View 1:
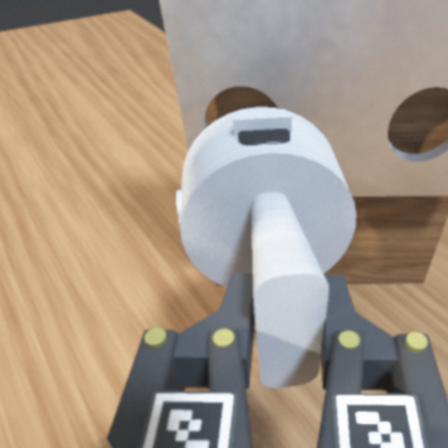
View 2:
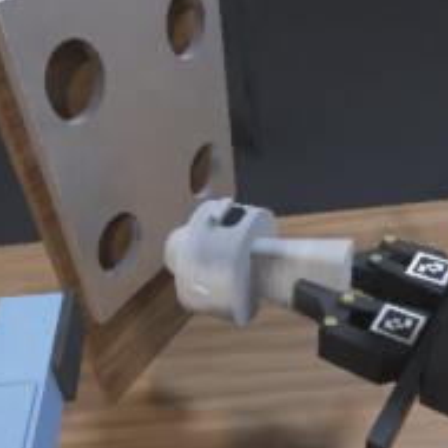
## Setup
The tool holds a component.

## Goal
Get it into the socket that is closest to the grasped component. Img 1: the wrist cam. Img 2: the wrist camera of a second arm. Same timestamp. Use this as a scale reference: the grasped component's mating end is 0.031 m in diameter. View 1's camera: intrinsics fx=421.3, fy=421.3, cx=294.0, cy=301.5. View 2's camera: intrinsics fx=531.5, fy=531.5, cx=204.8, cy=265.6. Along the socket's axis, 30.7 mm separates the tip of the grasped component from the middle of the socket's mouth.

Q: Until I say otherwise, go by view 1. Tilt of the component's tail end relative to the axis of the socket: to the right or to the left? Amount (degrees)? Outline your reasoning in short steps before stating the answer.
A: Leading end at (257, 160)
50 mm back along its center line: (273, 247)
If it were straight, that would be at (253, 248)
The difference has a component of 19.7 px to the right
At about 3.31 px/mm, that's 19.7 / 3.31 = 6.0 mm
Its tail end leans asin(6.0 / 50) = 7° that way, so its leading end points to the left
So: 7° right

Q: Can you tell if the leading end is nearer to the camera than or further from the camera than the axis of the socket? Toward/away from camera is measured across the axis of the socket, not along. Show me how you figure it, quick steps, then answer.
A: View 1: leading end at (257, 160), socket at (243, 126)
View 2: leading end at (174, 249), socket at (120, 243)
Let g be the gap along the axis, d the offset away from view 1's camera, and s the offset to the right in view 1
s ≈ 6.1 mm
In view 1 it looks 11.1 mm out along the axis: 0.45 g + 0.89 d - 0.03 s = 11.1
In view 2 it looks 25.8 mm out along the axis: 0.78 g + 0.41 d + 0.47 s = 25.8
Solving: g = 31.0 mm, d = -3.0 mm
So: Nearer

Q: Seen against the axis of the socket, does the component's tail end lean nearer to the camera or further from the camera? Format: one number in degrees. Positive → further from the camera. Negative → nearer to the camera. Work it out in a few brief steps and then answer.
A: Leading end at (257, 160)
50 mm back along its center line: (273, 247)
If it were straight, that would be at (253, 248)
The difference has a component of 2.4 px nearer to the camera
At about 2.48 px/mm, that's 2.4 / 2.48 = 1.0 mm
Its tail end leans asin(1.0 / 50) = 1° that way, so its leading end points further from the camera
So: -1

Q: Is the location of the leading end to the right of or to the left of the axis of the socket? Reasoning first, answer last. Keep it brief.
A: Leading end at (257, 160), socket at (243, 126)
Gap along the axis ≈ 30.7 mm
Pushed straight in, it lands at (258, 122)
Its miss has a component of 14.3 px to the right
Scale that way ≈ 2.35 px/mm
Offset = 14.3 / 2.35 = 6.1 mm
So: Right
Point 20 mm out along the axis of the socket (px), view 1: (241, 150)
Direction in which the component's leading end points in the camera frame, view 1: [-0.16, -0.74, 0.65]
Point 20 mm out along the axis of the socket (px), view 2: (150, 254)
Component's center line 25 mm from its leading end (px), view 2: (220, 259)
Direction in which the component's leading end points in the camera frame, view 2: [-0.89, -0.21, 0.41]
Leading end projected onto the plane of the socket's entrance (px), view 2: (127, 233)
